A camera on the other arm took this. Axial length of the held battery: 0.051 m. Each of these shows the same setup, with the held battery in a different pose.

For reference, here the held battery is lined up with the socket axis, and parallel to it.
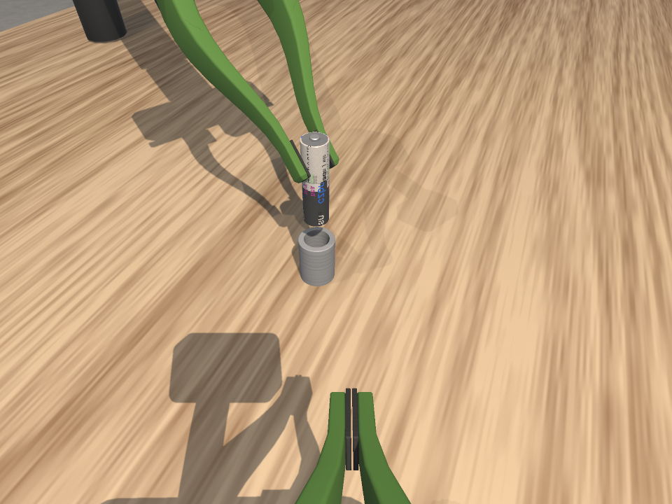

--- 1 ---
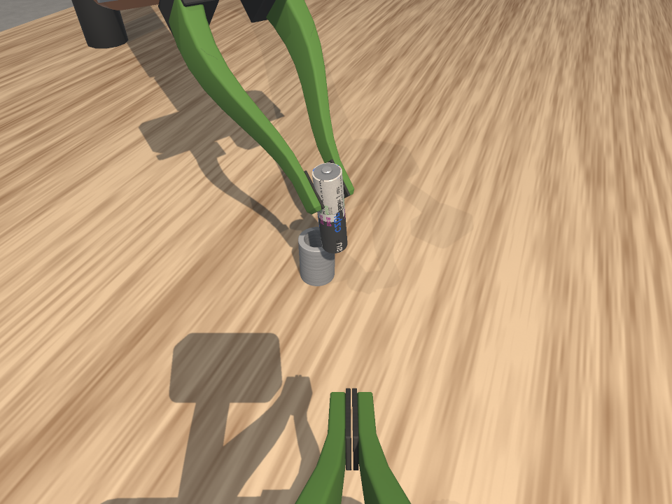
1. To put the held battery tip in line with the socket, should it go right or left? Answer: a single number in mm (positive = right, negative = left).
-10.2
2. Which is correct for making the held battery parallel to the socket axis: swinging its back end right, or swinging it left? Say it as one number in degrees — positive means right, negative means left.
5
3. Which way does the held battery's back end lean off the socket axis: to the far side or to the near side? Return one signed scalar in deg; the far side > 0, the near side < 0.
-3
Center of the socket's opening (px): [316, 238]
